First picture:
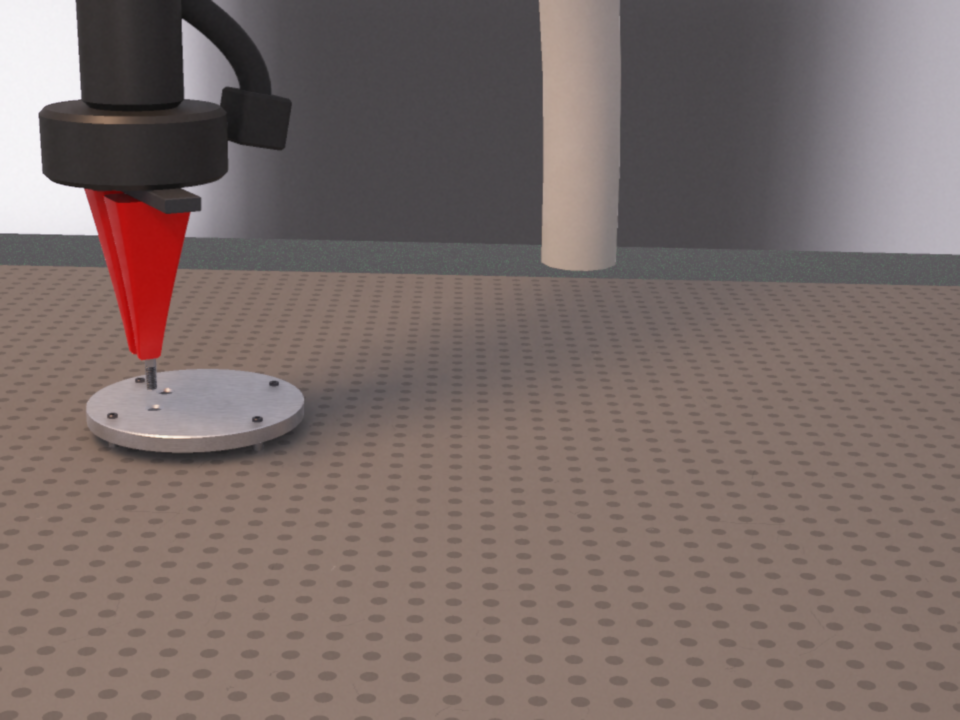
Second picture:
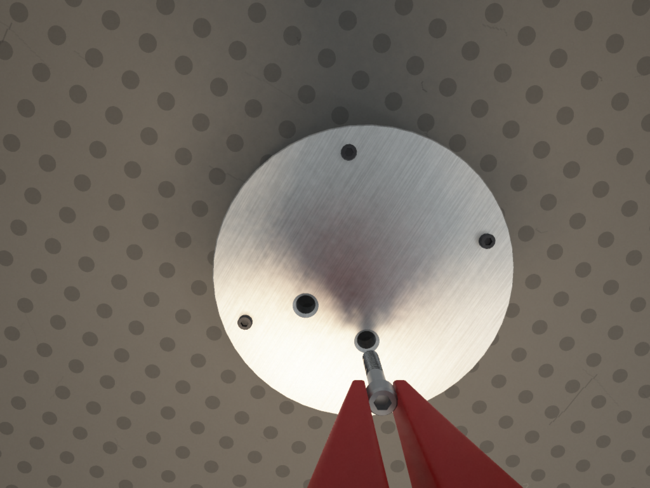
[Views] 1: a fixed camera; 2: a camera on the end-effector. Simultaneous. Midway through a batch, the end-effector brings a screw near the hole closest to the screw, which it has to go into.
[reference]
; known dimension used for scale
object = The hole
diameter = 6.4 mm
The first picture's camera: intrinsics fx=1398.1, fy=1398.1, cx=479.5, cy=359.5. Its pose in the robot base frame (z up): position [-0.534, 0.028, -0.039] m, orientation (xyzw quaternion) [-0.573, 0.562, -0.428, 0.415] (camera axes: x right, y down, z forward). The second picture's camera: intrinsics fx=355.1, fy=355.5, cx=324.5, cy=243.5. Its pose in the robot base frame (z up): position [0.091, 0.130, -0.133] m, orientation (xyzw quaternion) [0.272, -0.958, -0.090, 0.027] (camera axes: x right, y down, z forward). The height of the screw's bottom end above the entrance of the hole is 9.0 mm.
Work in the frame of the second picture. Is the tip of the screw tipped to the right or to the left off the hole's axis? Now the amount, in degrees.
0 degrees

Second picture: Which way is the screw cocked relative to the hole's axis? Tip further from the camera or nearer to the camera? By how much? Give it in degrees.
0 degrees
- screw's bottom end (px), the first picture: [151, 388]
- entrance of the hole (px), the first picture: [154, 408]
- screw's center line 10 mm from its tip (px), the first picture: [150, 367]
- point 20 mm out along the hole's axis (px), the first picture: [152, 364]
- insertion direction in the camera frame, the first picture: [-0.03, 0.96, 0.29]
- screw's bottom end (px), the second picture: [370, 356]
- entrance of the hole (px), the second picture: [366, 341]
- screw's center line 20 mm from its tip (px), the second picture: [381, 396]
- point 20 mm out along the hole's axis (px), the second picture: [375, 374]
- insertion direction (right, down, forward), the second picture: [0.00, -0.19, 0.98]
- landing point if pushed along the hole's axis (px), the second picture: [366, 343]
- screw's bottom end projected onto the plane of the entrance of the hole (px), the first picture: [152, 408]
